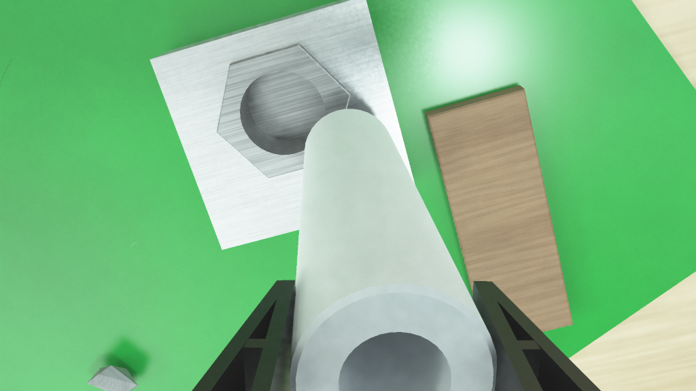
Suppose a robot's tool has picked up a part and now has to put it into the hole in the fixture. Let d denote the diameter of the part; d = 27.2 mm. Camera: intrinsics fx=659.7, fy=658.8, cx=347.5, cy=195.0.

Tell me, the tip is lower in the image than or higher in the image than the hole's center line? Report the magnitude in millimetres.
Lower, 8.9 mm
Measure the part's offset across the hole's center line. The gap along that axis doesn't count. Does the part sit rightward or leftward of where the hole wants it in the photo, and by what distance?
Rightward, 21.5 mm
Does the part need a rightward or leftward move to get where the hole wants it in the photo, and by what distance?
Leftward, 21.5 mm
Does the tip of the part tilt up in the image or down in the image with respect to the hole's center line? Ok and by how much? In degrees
Down, 2°
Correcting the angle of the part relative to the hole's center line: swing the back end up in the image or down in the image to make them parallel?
Down
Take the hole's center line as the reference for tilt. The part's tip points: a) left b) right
a
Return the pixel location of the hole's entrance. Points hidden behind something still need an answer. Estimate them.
(282, 113)
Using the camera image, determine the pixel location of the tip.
(349, 152)
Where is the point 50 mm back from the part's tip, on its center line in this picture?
(359, 204)
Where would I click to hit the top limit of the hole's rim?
(281, 70)
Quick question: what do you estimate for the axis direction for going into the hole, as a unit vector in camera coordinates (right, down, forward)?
[0.01, -0.34, 0.94]
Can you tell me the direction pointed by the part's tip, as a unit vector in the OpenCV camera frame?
[-0.05, -0.30, 0.95]
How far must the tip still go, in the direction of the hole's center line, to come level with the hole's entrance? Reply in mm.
Unclear when looking along the axis: roughly 11 to 33 mm. A side view would settle it.
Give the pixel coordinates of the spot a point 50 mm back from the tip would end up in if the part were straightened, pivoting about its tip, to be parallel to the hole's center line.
(347, 211)
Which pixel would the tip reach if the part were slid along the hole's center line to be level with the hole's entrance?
(349, 140)
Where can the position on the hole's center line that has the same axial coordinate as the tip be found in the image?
(277, 124)
